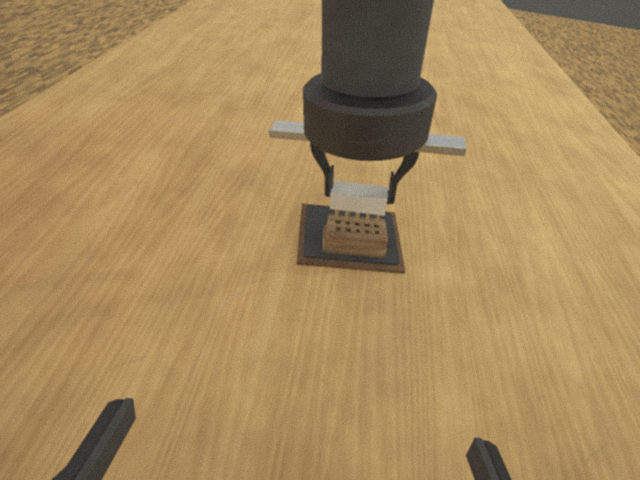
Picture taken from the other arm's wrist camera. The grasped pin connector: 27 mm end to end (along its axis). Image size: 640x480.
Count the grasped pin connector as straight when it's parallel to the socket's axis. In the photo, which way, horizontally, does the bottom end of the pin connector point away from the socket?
Right

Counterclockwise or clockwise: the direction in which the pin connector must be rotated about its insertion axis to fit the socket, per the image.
counterclockwise

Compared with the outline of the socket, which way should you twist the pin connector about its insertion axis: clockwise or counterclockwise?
Twist it counterclockwise.

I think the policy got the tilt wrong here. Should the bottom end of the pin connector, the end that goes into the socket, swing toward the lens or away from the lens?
away

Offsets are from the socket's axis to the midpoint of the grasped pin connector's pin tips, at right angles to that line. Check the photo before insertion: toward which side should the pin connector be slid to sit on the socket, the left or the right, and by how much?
The right, 2 mm

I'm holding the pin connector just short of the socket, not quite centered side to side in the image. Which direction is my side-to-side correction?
Rightward.
